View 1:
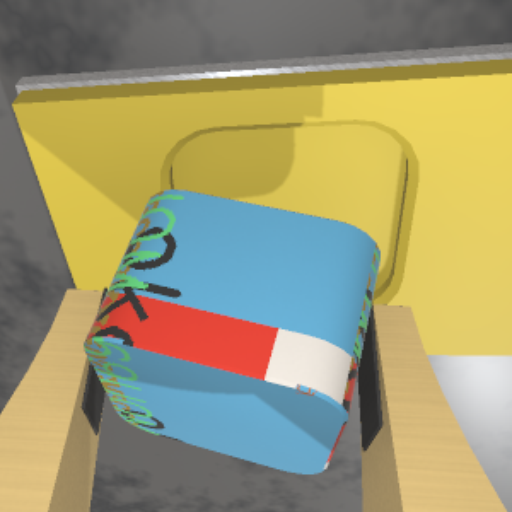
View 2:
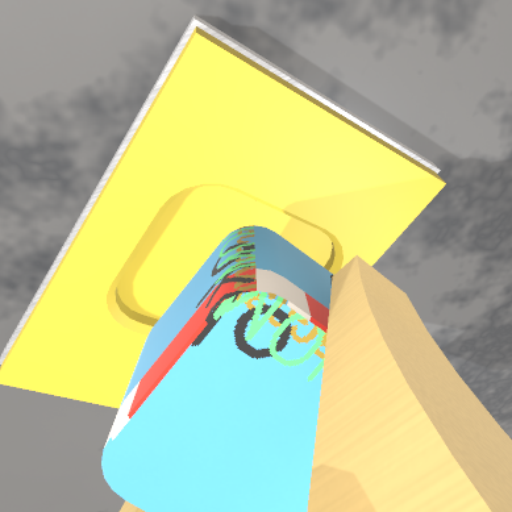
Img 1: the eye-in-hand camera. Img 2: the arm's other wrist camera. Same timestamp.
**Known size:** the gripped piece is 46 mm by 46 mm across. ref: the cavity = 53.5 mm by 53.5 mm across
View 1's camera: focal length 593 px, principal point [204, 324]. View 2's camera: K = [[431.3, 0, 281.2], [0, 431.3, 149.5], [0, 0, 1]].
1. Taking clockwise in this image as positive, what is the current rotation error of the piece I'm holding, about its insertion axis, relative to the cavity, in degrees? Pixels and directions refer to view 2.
+6°
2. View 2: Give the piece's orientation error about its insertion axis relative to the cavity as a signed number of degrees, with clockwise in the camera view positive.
6°
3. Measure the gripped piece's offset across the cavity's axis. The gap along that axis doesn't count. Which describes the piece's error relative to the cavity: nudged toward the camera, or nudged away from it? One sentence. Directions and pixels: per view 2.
It's nudged toward the camera.
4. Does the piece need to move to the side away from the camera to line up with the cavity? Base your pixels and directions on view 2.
Yes
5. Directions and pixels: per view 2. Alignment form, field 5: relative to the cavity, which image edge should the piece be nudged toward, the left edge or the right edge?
Left edge
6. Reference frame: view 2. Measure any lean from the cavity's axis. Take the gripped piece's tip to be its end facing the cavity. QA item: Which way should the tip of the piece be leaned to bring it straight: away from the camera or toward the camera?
The tip should be leaned 19° toward the camera.
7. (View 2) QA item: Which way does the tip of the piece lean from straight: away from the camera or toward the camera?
The tip leans 19° away from the camera.
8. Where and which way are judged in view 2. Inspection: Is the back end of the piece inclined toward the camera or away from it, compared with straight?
The back end is inclined 19° toward the camera.
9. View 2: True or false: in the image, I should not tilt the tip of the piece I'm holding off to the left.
False
